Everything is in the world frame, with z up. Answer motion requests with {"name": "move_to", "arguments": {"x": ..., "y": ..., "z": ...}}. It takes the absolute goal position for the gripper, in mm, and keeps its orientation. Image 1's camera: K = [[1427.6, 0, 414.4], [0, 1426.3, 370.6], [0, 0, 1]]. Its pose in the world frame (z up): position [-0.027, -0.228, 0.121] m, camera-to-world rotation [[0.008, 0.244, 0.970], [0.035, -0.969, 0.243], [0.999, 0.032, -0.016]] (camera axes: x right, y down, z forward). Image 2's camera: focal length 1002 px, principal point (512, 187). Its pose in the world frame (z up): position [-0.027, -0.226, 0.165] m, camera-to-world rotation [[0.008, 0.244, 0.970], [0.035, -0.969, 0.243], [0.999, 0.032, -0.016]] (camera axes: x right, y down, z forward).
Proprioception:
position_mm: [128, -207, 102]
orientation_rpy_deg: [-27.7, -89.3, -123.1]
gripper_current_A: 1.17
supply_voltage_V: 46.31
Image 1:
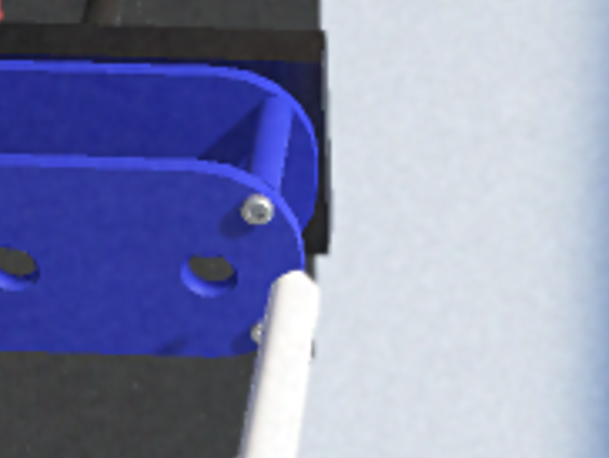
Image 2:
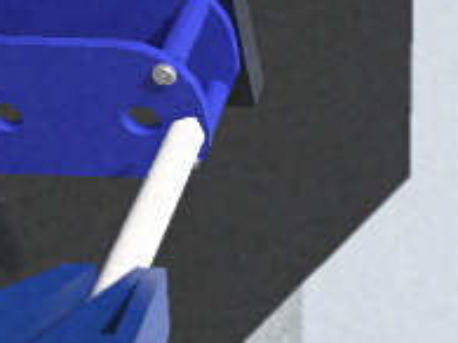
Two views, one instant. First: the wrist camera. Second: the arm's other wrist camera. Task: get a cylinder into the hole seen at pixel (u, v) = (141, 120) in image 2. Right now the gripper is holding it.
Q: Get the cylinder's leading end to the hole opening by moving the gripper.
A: {"name": "move_to", "arguments": {"x": 136, "y": -205, "z": 89}}
